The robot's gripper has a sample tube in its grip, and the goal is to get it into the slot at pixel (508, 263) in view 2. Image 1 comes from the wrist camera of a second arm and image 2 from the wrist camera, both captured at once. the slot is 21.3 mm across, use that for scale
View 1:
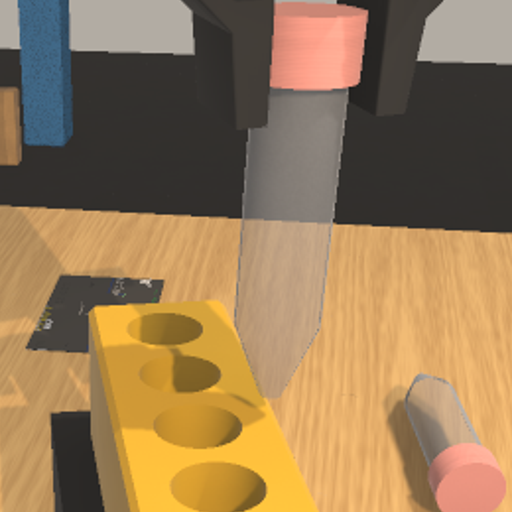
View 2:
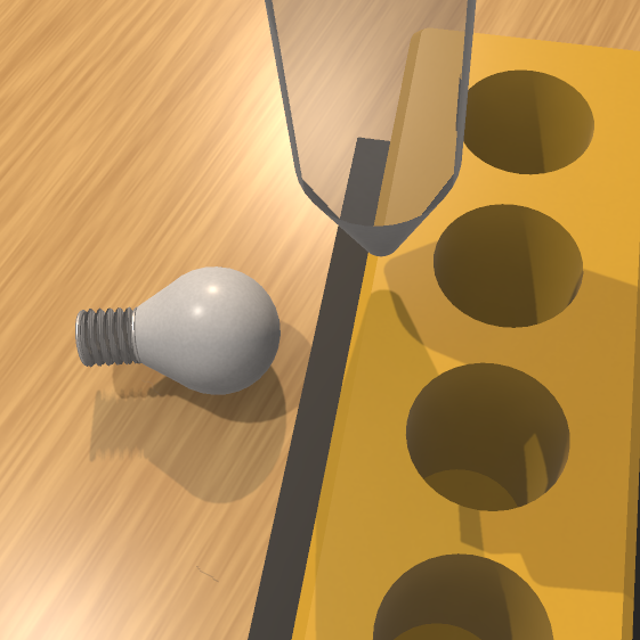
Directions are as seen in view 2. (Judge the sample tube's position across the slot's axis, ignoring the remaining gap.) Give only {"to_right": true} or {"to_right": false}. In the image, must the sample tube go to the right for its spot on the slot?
{"to_right": true}
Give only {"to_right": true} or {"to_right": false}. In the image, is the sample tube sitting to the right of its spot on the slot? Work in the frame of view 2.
{"to_right": false}
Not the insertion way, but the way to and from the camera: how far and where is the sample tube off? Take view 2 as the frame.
3 mm too close to the camera
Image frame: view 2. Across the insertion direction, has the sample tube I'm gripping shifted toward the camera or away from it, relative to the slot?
It has shifted toward the camera.
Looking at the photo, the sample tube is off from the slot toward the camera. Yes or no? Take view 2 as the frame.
Yes
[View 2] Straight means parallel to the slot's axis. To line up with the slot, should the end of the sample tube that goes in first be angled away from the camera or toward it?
toward
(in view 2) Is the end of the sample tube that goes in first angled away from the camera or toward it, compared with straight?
away
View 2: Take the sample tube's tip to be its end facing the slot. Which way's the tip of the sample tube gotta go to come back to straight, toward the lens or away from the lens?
Toward
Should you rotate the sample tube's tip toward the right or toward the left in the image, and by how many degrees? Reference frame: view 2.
Toward the left, 2°
